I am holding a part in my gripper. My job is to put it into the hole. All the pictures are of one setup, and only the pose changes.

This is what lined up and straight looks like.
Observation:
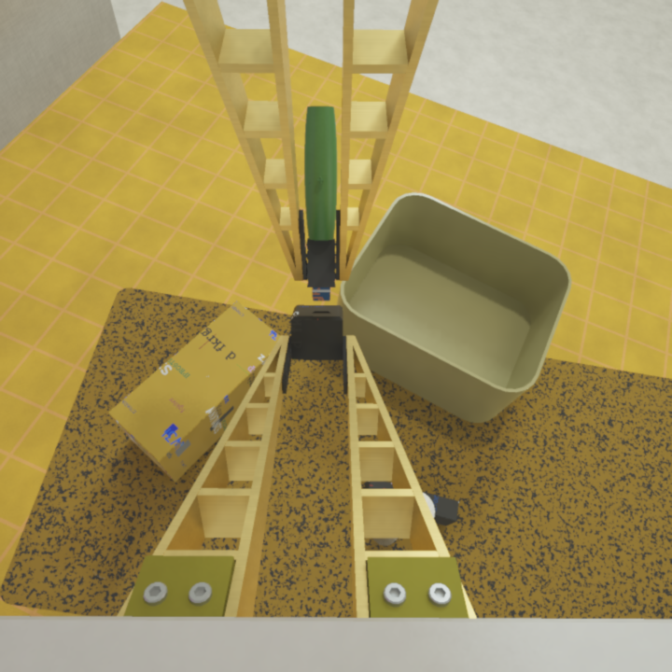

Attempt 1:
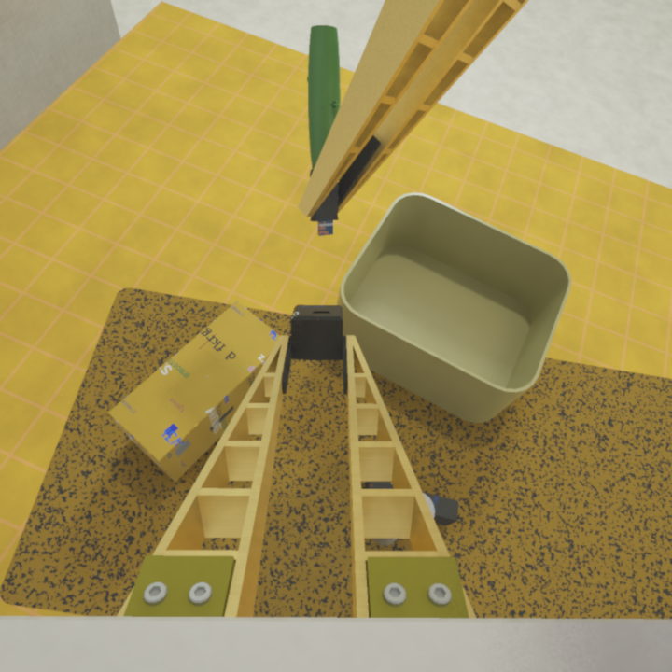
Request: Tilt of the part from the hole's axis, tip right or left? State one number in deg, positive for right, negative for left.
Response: 0.0
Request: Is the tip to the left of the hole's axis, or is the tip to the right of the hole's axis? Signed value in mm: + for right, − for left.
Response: 1
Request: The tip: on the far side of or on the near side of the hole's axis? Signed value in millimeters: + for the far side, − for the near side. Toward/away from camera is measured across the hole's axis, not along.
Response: 3
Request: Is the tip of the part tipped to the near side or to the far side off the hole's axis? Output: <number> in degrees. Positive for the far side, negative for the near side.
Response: 0.0
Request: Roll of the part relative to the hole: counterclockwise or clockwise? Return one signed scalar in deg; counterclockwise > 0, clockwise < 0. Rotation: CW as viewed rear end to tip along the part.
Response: 39.5
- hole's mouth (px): (321,312)
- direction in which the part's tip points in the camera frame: [0.00, 0.95, 0.32]

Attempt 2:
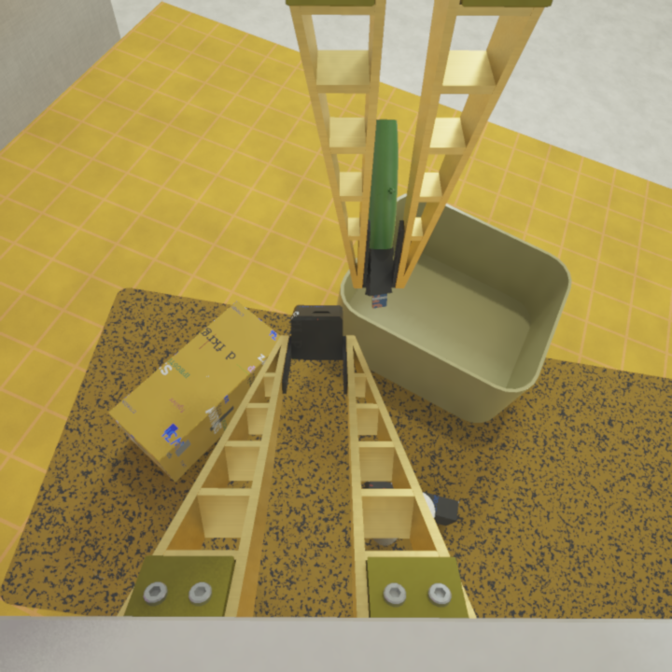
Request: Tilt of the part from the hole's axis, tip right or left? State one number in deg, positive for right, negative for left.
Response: 0.0
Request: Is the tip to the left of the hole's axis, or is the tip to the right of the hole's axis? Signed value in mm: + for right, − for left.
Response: 20
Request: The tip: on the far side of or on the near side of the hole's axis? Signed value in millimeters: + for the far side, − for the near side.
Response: 4
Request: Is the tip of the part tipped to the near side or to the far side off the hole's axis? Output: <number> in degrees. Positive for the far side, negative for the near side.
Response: 0.0
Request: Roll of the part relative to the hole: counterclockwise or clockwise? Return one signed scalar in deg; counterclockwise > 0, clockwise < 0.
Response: 30.6
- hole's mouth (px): (321,312)
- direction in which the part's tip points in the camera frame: [0.00, 0.95, 0.32]

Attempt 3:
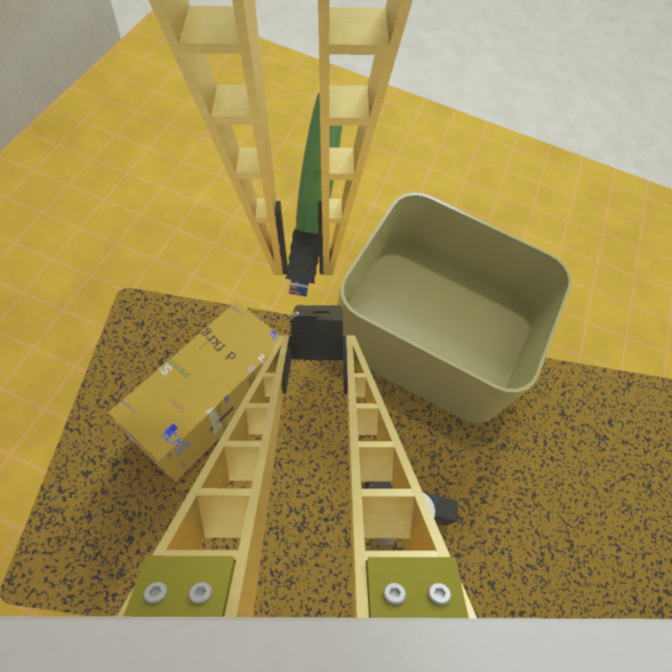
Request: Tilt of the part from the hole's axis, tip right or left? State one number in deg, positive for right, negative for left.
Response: -10.4
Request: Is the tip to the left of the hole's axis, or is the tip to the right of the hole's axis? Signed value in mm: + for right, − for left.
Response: -8
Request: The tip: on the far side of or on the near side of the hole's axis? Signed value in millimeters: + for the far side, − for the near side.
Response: -7
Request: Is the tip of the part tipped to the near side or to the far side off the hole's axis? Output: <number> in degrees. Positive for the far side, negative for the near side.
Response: -1.9
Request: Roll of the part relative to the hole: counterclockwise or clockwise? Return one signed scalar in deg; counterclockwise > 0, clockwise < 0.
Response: 0.5
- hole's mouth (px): (321,312)
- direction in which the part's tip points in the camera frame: [-0.18, 0.94, 0.28]

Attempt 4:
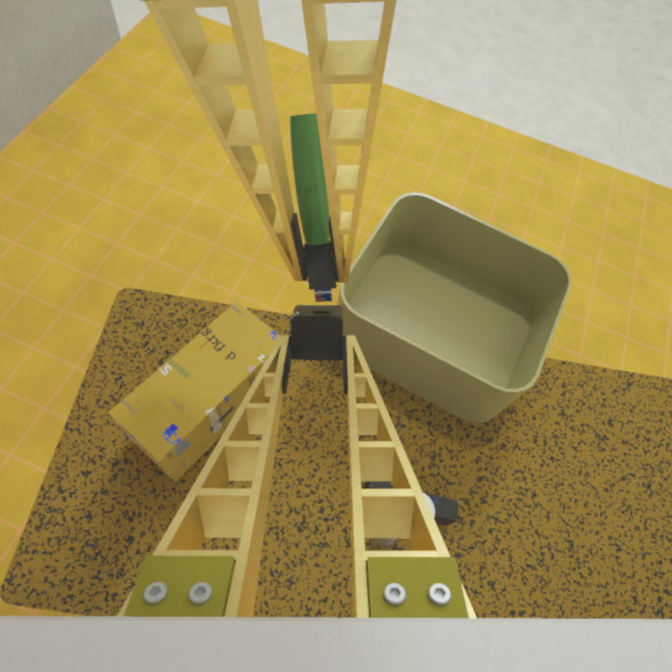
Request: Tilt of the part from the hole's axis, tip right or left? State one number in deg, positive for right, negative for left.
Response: 6.0
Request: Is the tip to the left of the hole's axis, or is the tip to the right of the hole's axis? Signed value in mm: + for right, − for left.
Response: 1
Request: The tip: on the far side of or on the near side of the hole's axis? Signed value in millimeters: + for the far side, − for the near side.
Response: 5
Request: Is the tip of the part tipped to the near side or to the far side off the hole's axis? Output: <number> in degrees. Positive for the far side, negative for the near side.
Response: 3.3
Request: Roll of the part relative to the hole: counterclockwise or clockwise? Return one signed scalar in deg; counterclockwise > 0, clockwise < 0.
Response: -7.4
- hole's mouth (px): (321,312)
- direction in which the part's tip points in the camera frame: [0.10, 0.92, 0.38]

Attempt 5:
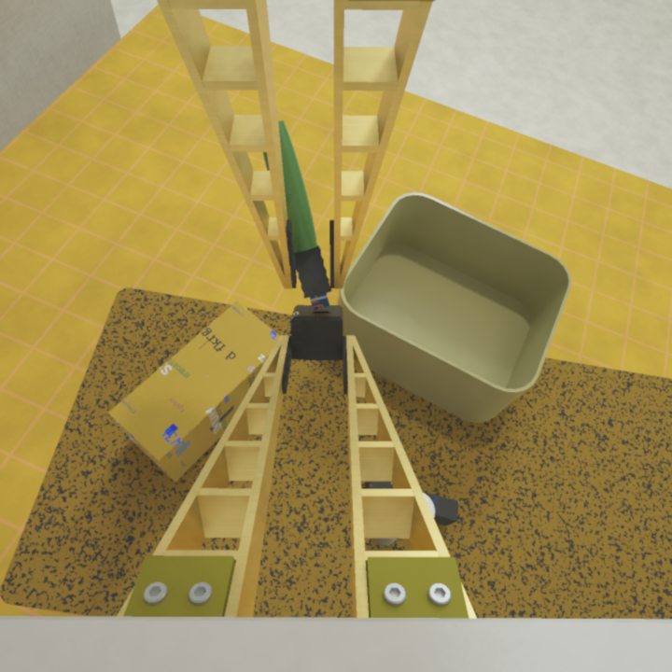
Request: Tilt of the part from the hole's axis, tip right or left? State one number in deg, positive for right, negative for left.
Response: 14.7
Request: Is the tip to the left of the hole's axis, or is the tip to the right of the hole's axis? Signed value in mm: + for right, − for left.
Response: 0
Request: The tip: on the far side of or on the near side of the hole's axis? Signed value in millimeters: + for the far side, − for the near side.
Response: 1
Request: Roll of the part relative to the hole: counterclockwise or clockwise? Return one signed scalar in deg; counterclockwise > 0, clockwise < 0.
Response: 0.0
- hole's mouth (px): (321,312)
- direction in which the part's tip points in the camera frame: [0.25, 0.92, 0.32]

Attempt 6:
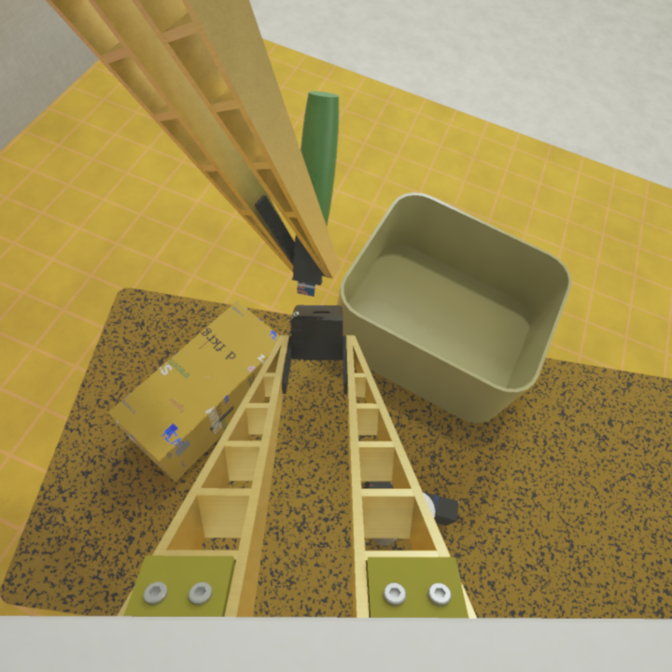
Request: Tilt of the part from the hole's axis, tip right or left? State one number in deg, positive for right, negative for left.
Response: -5.4
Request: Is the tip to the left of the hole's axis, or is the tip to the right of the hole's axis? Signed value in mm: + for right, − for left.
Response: -5
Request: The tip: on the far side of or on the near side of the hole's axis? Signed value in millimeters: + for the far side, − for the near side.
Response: -5
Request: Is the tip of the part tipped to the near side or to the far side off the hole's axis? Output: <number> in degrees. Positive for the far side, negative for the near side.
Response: 15.5
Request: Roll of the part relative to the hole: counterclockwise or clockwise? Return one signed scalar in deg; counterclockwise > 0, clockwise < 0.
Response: -10.7
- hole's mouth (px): (321,312)
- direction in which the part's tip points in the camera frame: [-0.11, 0.82, 0.56]

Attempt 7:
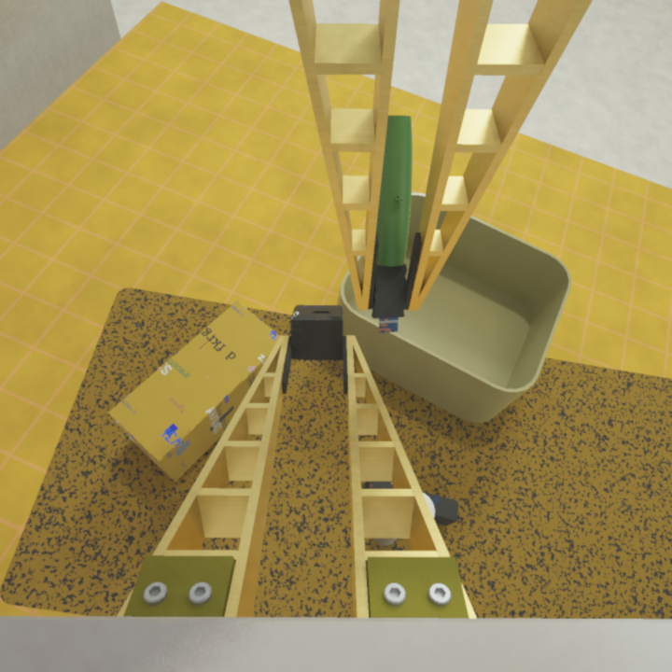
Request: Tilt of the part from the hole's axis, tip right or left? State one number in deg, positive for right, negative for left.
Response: 0.0
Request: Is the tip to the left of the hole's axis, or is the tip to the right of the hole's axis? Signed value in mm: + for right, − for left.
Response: 22
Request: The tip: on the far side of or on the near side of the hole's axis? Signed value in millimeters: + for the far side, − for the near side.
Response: -21
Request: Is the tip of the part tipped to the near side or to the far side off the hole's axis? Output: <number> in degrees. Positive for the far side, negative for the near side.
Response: 0.0
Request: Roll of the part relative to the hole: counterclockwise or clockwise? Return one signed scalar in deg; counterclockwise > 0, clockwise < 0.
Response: 12.2
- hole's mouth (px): (321,312)
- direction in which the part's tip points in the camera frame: [0.00, 0.95, 0.32]
